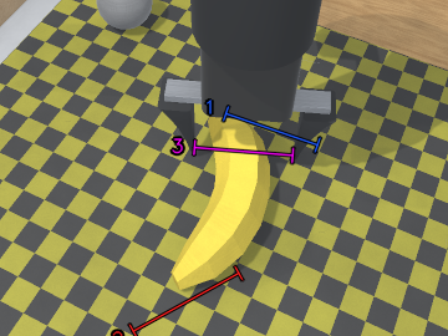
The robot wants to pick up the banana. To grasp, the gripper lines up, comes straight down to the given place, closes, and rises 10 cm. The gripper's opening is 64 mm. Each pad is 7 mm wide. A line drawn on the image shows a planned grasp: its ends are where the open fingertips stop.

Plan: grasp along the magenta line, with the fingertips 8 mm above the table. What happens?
It's held firmly, and lifts cleanly.
